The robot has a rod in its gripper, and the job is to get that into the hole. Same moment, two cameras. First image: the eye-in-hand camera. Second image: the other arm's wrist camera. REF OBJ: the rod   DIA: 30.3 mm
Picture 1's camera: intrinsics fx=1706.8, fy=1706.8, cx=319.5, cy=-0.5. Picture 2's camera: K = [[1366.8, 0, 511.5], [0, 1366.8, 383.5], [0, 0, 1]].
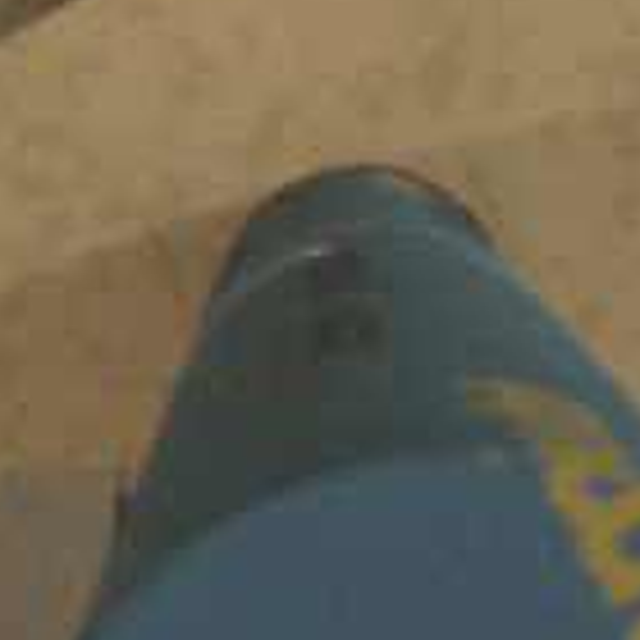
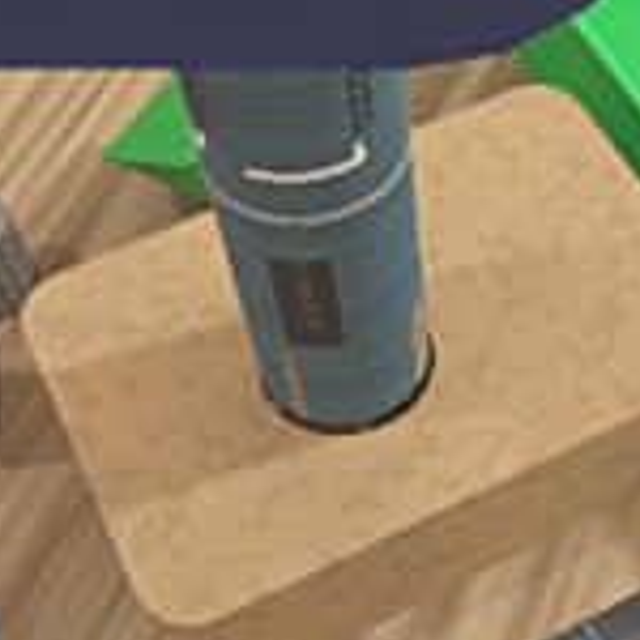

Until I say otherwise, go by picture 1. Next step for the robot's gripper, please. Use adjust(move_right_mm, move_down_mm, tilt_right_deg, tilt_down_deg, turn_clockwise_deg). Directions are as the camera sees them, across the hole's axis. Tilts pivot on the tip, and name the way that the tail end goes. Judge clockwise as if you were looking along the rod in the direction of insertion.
adjust(0.3, 0.4, -1, 0, 0)
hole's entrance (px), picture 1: (361, 314)
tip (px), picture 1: (358, 314)
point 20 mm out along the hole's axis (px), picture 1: (365, 347)
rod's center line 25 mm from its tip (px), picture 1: (366, 358)
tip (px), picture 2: (343, 351)
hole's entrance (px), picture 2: (346, 360)
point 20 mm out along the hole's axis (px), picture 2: (333, 293)
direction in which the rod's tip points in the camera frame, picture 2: [0.00, 0.54, 0.84]
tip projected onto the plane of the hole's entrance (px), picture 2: (344, 358)
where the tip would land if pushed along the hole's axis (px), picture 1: (358, 310)
